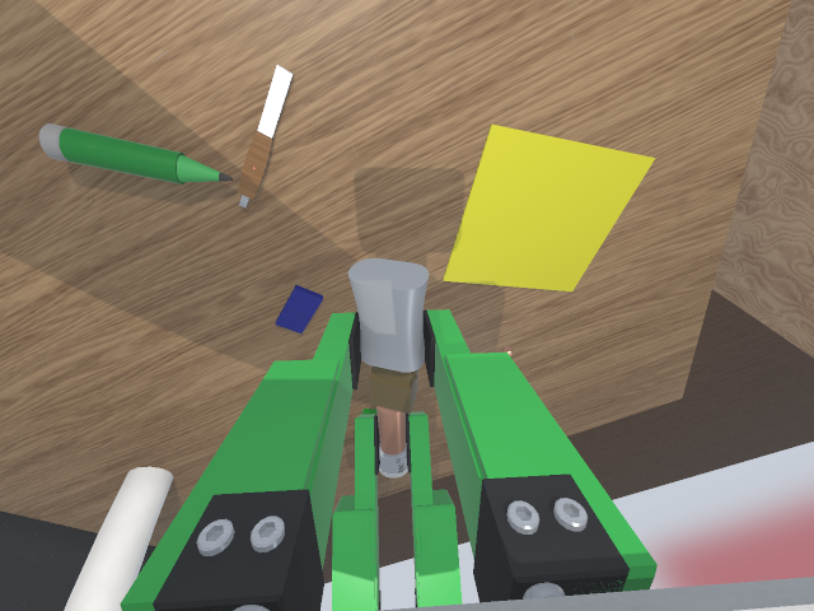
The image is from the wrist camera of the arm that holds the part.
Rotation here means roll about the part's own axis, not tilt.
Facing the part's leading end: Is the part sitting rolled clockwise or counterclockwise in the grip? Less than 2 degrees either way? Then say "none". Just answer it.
Counterclockwise
